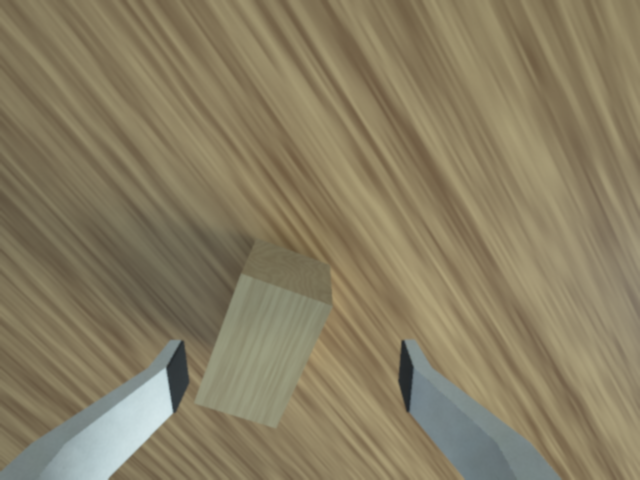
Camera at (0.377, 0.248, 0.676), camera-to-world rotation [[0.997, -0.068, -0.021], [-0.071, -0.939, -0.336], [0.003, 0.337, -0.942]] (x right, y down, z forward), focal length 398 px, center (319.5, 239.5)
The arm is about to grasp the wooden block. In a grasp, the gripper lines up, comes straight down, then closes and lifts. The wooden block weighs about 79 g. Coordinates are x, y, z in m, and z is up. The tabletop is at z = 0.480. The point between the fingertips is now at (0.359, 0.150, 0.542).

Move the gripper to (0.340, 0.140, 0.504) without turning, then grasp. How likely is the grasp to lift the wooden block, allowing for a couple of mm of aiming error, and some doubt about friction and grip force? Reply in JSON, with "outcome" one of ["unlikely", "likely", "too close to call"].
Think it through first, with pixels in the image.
Open fingertips: (177, 332) and (347, 332)
Their height above the table: 0.024 m
Way in: clear.
The fingers overlap it by 0.021 m from their tips.
Width at the pads: 0.051 m
Once gripped, the pads press on it about 10° from head-on.
Weight: about 79 g
Center of mass: (266, 329), 0.001 m horizontally from the middle of where it's gripped
The pads can hold that.
Answer: {"outcome": "likely"}

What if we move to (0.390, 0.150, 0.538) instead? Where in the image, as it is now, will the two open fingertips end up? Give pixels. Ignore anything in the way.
(264, 350) and (472, 350)

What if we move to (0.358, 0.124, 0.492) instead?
(223, 343) and (380, 343)

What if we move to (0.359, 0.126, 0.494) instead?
(223, 343) and (382, 343)

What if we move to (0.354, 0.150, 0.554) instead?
(164, 382) and (392, 382)

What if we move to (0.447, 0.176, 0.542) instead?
(405, 287) and (633, 287)
